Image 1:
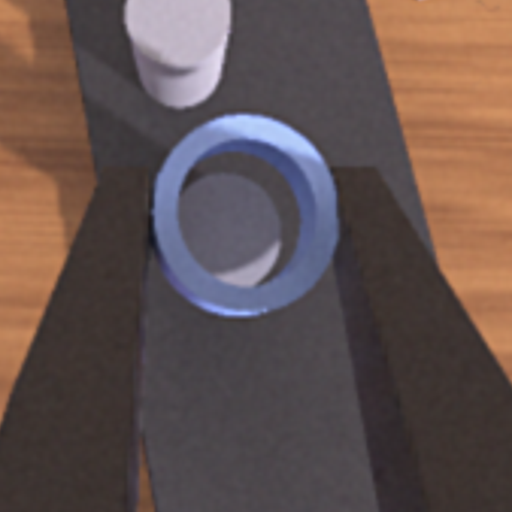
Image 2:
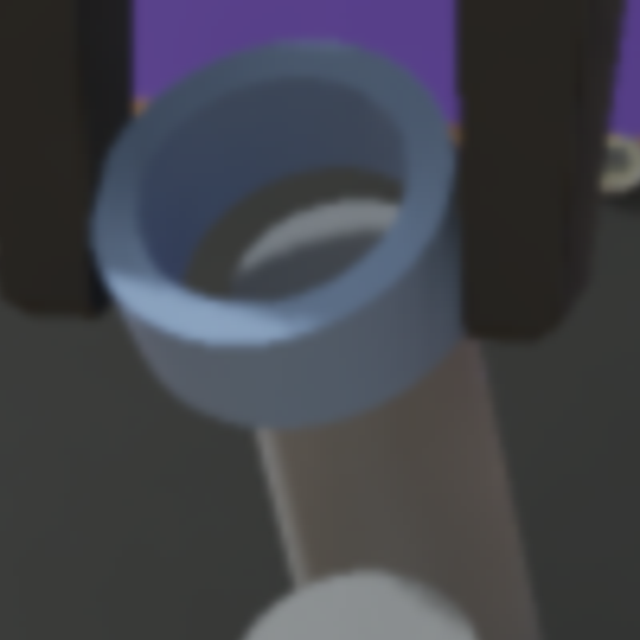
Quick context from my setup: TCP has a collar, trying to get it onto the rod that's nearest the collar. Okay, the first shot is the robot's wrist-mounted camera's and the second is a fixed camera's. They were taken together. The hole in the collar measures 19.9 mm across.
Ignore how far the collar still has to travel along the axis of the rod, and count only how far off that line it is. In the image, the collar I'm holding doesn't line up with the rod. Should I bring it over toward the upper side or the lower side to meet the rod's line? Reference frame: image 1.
lower
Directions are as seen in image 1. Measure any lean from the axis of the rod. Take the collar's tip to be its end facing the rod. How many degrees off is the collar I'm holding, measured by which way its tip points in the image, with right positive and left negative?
-6°
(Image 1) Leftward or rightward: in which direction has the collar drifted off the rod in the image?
Rightward
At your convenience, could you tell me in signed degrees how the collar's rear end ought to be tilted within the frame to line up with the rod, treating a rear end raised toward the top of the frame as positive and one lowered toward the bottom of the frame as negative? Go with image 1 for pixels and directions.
-5°
